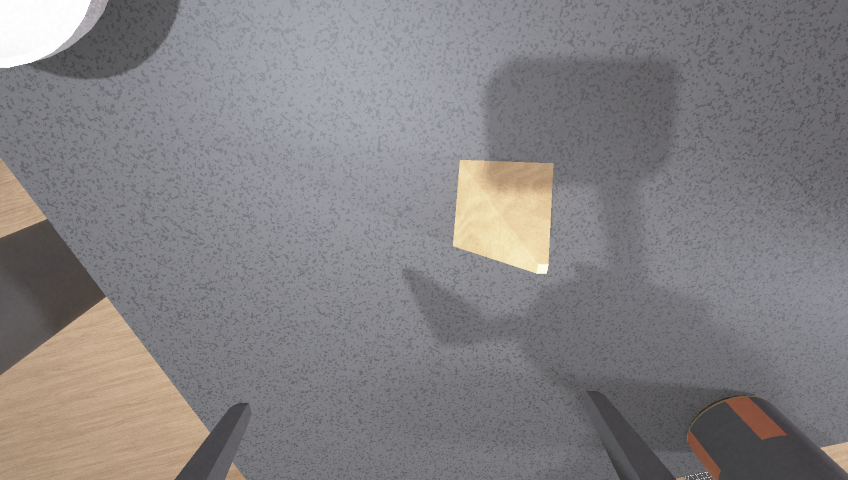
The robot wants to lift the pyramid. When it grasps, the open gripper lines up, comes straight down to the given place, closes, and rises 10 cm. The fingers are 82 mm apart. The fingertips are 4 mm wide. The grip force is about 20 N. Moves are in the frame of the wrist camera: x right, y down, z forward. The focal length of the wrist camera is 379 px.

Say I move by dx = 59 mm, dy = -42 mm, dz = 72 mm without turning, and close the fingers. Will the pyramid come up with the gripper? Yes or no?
Yes

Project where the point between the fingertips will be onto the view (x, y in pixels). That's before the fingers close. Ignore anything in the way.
(556, 235)
